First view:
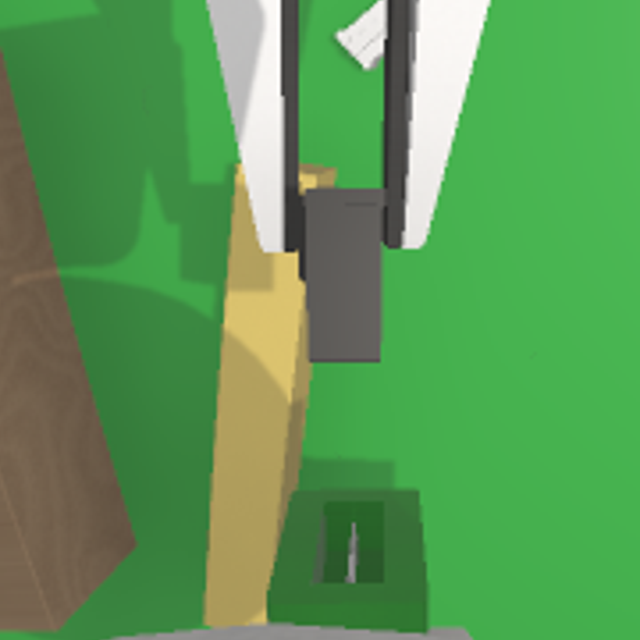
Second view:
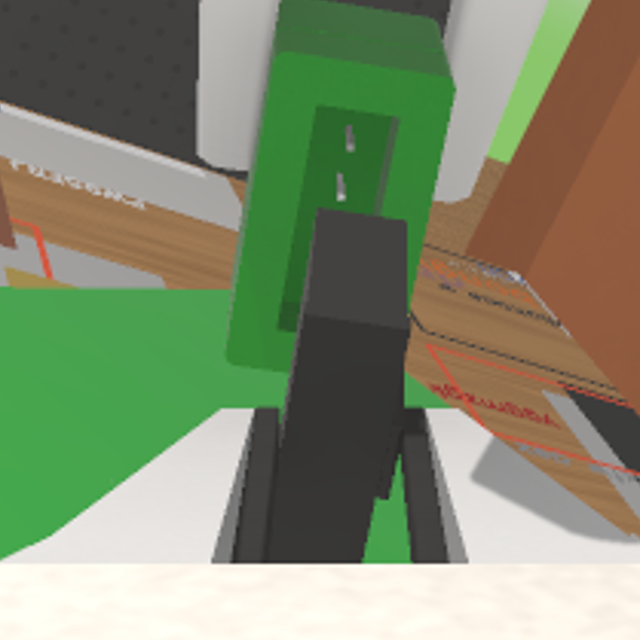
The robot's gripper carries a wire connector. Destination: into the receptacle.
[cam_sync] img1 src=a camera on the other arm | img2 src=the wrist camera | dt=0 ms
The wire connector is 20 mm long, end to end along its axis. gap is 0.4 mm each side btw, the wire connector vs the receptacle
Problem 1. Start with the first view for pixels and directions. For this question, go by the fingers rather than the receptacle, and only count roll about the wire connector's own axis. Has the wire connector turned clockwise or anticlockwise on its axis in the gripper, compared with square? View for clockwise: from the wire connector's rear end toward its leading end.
Clockwise
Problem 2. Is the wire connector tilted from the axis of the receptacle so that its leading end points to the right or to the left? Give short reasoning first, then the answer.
Leading end at (345, 351)
20 mm back along its center line: (346, 197)
If it were straight, that would be at (339, 197)
The difference has a component of 7.3 px to the right
At about 8.08 px/mm, that's 7.3 / 8.08 = 0.9 mm
Its rear end leans asin(0.9 / 20) = 3° that way, so its leading end points to the left
Final answer: Left
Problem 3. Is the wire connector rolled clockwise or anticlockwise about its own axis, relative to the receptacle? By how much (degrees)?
1° anticlockwise
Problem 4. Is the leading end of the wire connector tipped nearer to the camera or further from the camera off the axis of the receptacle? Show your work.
If it were straight, the wire connector would be seen about 77° from end-on
It's seen about 84° from end-on
Its rear end leans 84 - 77 = 7° further from the camera, so its leading end points nearer to the camera
Final answer: Nearer
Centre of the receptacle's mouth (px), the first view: (351, 538)
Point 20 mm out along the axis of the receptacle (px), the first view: (346, 399)
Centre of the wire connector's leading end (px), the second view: (340, 331)
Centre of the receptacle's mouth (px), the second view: (336, 226)
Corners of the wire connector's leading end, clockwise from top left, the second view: (317, 205), (407, 219), (361, 447), (278, 435)
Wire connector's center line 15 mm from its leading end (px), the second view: (334, 422)
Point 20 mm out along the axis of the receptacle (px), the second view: (340, 303)
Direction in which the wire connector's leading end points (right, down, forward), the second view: [0.04, -0.50, 0.86]
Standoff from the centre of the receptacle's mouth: 26.5 mm
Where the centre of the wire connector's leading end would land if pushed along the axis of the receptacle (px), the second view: (334, 226)
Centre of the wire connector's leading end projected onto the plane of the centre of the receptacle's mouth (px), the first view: (352, 538)
